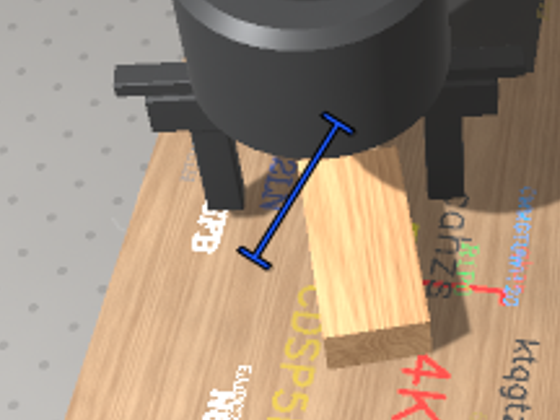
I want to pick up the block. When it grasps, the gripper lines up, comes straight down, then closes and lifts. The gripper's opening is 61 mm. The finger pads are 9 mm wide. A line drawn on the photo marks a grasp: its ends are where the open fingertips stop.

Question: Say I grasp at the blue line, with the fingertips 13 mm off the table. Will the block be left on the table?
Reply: Yes
